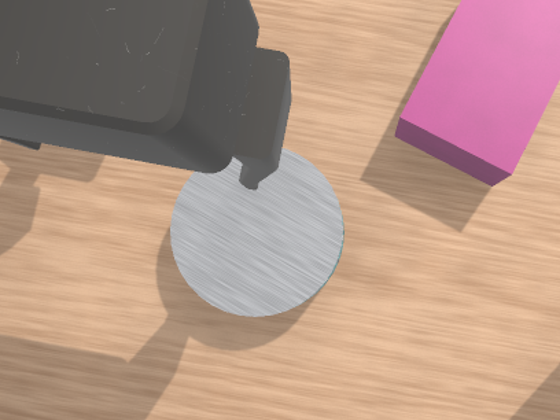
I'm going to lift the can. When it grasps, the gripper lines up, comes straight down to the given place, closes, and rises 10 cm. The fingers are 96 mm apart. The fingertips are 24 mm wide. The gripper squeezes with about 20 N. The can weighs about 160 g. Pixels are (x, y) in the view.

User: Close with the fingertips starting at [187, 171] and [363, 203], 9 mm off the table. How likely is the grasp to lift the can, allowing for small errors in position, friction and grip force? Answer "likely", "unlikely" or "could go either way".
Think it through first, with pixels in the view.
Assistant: Way in: clear.
The fingers overlap it by 26 mm from their tips.
Width at the pads: 79 mm
Once gripped, the pads press on it about 15° from head-on.
Weight: about 160 g
Center of mass: [261, 231], 25 mm horizontally from the middle of where it's gripped
The pads can hold that.
Answer: likely
